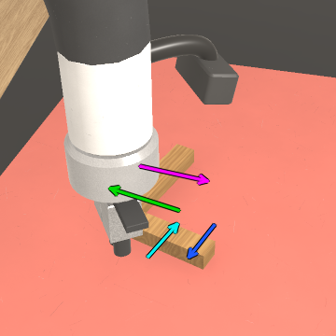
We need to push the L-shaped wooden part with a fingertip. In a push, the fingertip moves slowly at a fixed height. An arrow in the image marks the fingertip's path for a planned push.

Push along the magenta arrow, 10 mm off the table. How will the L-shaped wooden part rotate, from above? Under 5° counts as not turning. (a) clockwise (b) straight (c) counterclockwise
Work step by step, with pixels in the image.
The push goes from (140, 166) to (207, 180).
In the image, it goes mostly right.
The center of mass is at (158, 205).
The push's line passes above the center of mass.
Pushing right, above the center of mass, turns it clockwise.
Answer: a
